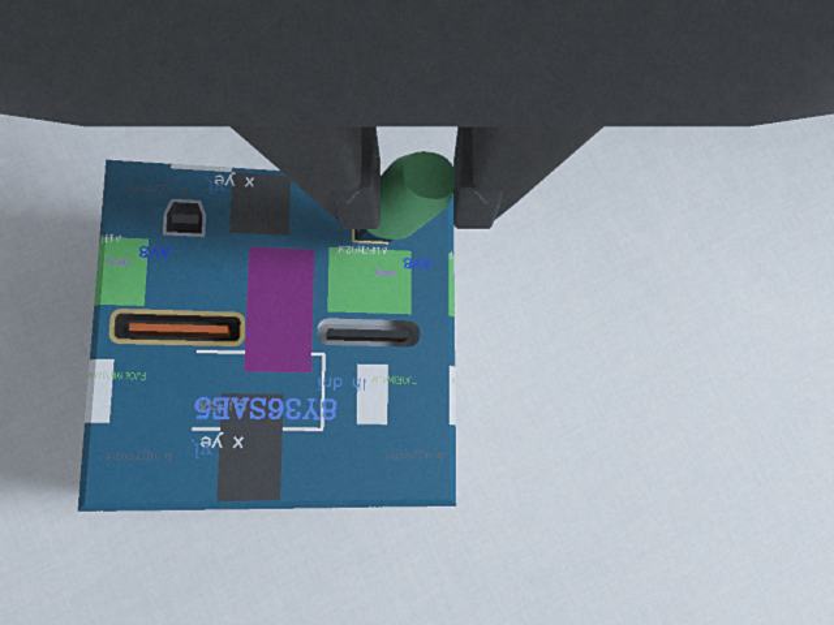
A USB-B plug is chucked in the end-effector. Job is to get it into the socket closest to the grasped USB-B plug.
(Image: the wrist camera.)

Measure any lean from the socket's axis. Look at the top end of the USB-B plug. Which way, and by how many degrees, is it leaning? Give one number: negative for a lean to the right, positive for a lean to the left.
-10°
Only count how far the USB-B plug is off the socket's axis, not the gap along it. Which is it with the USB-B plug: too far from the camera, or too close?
Too close to the camera, 2.8 mm.
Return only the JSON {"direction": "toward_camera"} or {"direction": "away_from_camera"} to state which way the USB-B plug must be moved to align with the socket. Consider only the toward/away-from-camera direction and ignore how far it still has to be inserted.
{"direction": "away_from_camera"}
